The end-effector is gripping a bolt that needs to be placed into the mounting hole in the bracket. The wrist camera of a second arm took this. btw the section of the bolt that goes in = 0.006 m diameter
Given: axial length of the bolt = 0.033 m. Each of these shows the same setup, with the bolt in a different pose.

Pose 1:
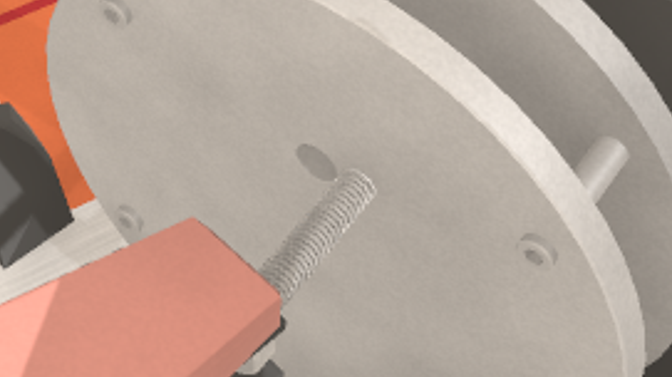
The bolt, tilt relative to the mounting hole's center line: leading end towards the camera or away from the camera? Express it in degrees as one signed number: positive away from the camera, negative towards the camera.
0
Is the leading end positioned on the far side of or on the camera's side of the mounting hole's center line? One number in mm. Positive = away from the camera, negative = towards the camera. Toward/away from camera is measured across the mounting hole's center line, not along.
-4.5
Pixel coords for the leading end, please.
x=359, y=182
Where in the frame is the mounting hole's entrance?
x=316, y=162
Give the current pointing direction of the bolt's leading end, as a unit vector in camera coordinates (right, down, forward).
[0.61, -0.59, 0.53]

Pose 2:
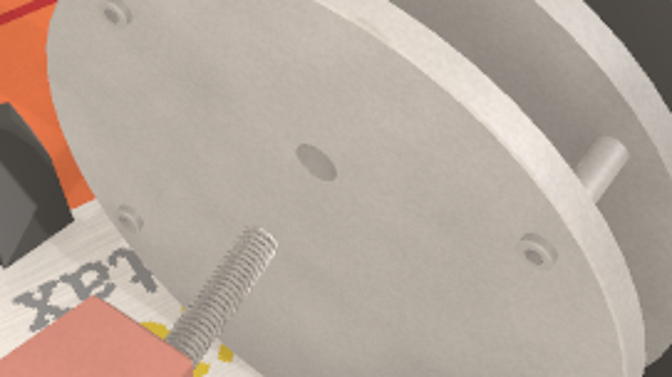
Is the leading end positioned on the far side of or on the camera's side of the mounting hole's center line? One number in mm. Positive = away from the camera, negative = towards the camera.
3.2
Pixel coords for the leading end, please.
x=261, y=238
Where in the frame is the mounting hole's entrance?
x=316, y=162
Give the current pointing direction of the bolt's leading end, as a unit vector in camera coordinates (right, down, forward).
[0.55, -0.62, 0.56]

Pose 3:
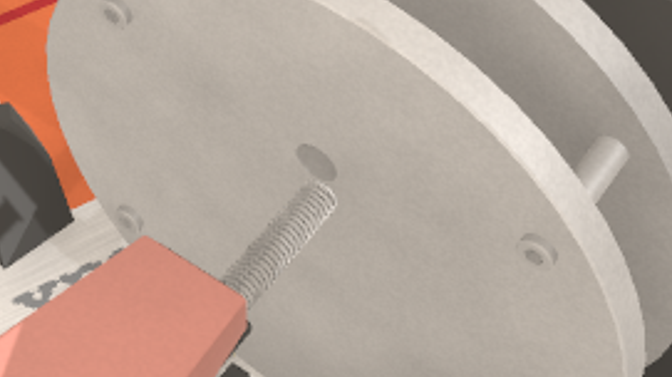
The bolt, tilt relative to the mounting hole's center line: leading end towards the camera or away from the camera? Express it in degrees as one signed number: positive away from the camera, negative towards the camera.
0
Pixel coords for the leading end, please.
x=321, y=194
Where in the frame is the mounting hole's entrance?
x=316, y=162
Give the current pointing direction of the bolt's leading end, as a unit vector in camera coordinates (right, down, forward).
[0.62, -0.58, 0.54]

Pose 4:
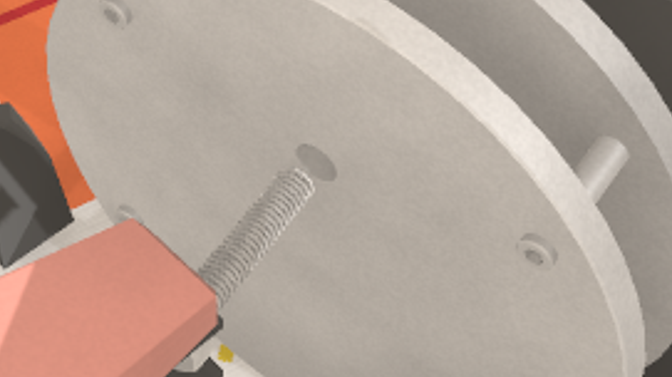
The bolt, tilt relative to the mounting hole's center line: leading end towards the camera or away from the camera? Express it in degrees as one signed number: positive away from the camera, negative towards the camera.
-1
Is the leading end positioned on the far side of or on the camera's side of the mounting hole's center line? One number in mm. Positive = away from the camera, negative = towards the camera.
1.7
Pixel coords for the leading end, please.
x=298, y=179
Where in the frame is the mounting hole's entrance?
x=316, y=162
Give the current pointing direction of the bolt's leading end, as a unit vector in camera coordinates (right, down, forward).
[0.60, -0.61, 0.52]

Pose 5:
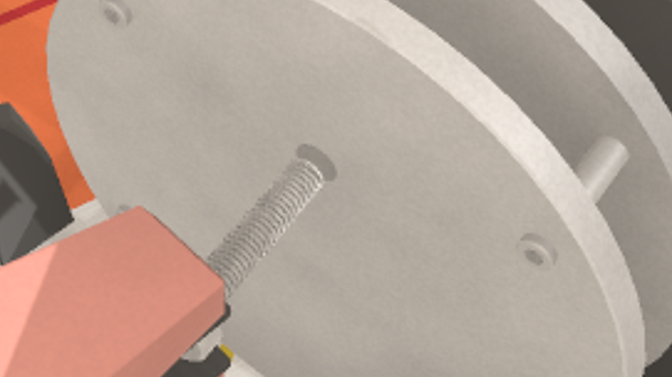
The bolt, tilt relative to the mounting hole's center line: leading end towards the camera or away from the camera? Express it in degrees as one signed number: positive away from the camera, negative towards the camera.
0
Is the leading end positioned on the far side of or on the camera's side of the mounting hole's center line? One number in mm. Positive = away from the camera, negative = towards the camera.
0.0
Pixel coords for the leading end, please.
x=308, y=172
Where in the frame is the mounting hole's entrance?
x=316, y=162
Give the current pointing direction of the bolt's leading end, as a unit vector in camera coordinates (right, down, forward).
[0.61, -0.59, 0.53]

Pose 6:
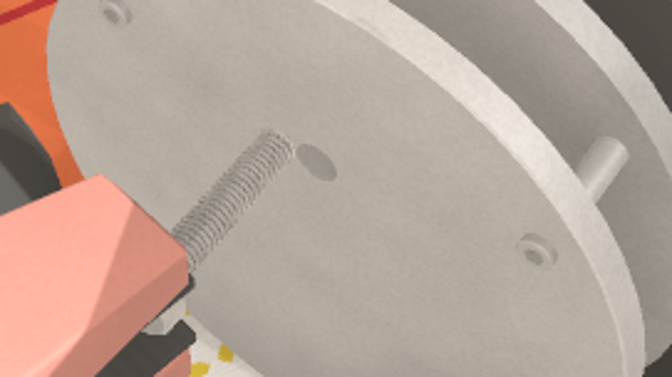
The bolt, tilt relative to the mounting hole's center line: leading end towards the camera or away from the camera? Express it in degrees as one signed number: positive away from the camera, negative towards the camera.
0
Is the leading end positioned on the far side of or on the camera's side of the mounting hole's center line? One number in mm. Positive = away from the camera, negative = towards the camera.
-9.2
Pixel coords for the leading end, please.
x=279, y=142
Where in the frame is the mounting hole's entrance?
x=316, y=162
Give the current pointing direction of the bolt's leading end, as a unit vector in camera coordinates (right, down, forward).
[0.61, -0.58, 0.53]

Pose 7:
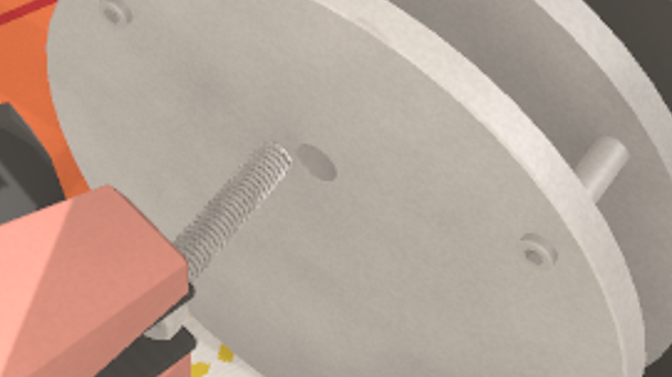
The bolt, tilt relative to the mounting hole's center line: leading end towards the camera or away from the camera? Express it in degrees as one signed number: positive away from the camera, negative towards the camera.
0
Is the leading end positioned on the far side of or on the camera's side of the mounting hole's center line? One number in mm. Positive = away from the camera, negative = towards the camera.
2.2
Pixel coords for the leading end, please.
x=276, y=154
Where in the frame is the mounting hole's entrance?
x=316, y=162
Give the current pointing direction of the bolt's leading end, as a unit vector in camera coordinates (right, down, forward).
[0.61, -0.59, 0.53]

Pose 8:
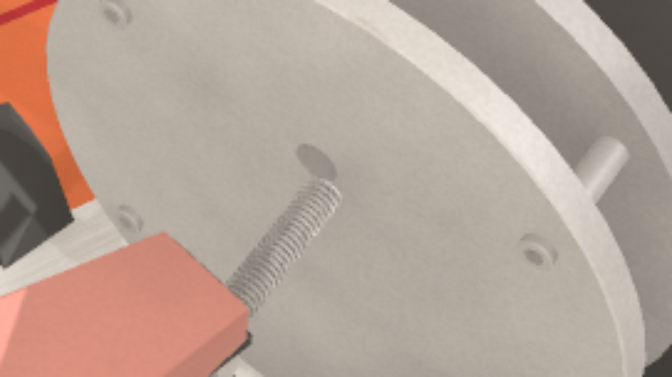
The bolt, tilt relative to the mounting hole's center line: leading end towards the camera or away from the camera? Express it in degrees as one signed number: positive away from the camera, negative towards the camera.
-4
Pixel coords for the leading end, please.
x=326, y=189
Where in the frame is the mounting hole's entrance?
x=316, y=162
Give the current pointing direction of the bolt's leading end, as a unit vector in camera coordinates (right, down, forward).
[0.60, -0.64, 0.48]
